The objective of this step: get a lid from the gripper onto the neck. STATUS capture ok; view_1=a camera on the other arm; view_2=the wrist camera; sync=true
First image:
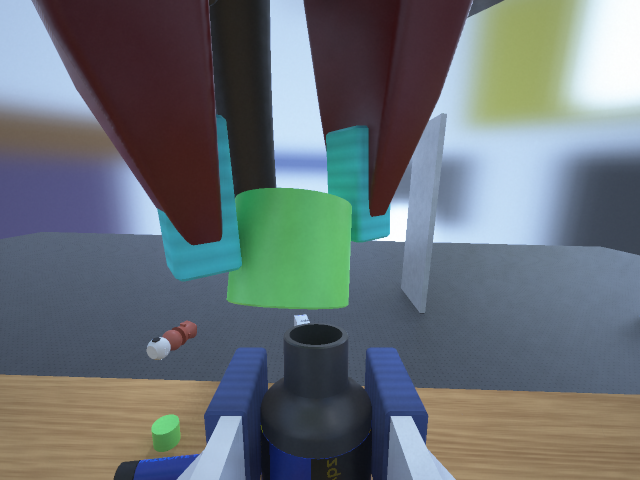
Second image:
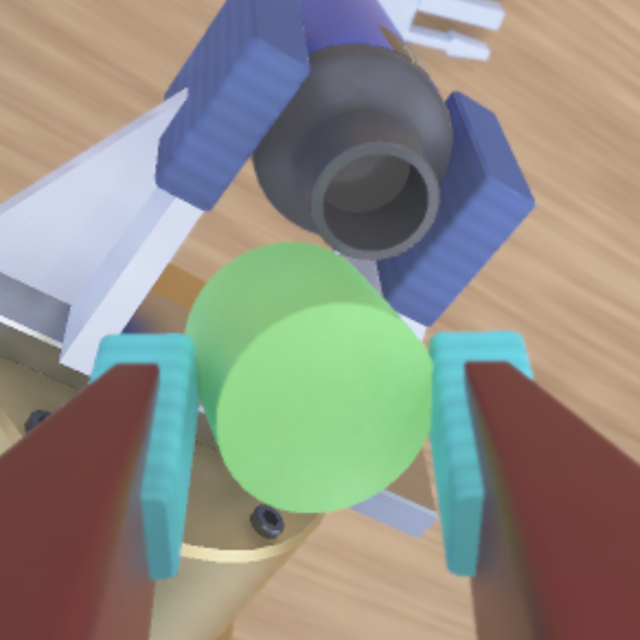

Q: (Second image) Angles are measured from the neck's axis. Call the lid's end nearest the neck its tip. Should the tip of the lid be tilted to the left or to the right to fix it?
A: The tip should be tilted to the right.
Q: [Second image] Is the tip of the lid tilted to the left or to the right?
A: The tip is tilted to the left.
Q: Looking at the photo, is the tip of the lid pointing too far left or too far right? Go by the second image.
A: It's pointing too far left.
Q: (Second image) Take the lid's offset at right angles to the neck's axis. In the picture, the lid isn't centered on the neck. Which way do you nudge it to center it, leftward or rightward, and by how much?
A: Rightward, 14.2 mm
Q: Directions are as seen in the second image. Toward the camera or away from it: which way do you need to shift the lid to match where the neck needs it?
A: Toward
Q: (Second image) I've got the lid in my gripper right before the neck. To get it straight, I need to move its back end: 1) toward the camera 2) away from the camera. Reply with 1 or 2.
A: 2
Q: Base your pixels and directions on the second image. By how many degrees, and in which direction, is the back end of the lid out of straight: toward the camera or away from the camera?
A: 5.5°, toward the camera
